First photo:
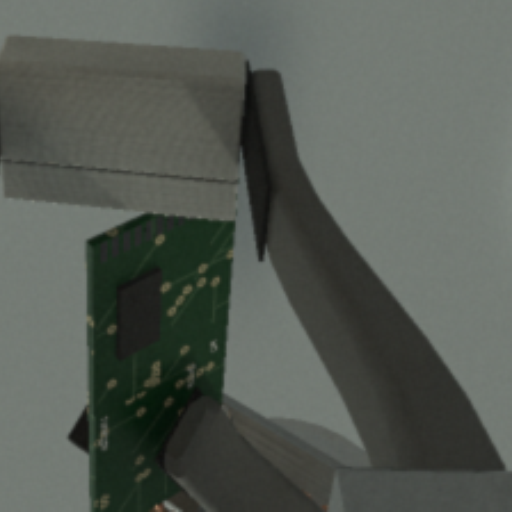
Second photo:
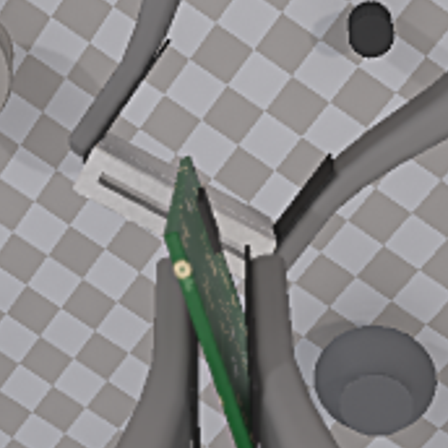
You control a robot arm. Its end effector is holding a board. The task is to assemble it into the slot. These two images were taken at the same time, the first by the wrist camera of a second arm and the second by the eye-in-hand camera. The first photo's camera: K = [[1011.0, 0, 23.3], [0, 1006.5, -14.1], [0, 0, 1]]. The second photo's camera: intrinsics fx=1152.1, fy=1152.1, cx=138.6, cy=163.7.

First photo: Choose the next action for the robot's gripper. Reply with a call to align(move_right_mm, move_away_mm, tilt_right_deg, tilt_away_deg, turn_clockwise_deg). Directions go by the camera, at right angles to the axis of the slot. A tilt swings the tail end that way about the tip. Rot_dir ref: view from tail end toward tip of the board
align(-6.7, 1.1, 0, 1, -43)
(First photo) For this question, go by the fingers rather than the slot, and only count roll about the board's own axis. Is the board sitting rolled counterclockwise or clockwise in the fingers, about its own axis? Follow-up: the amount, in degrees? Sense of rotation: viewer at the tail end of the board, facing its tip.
17° counterclockwise
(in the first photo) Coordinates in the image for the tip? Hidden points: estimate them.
(165, 206)
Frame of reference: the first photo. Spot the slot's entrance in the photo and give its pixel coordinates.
(119, 193)
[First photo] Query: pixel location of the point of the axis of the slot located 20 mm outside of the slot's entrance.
(118, 292)
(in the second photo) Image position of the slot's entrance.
(174, 216)
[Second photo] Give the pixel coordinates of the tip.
(212, 235)
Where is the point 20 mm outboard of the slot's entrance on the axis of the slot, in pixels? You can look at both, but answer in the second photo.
(169, 241)
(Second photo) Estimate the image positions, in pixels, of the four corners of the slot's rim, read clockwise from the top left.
(102, 171), (252, 251), (246, 261), (96, 182)
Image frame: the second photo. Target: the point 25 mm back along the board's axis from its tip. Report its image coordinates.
(212, 268)
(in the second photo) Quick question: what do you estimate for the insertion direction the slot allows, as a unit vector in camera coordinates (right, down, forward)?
[0.07, -0.13, 0.99]
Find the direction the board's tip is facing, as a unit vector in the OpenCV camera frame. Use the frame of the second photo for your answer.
[0.06, -0.13, 0.99]
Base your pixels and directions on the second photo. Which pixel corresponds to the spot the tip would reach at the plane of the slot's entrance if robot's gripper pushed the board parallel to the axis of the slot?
(212, 233)
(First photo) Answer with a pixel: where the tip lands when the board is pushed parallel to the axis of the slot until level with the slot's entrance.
(165, 199)
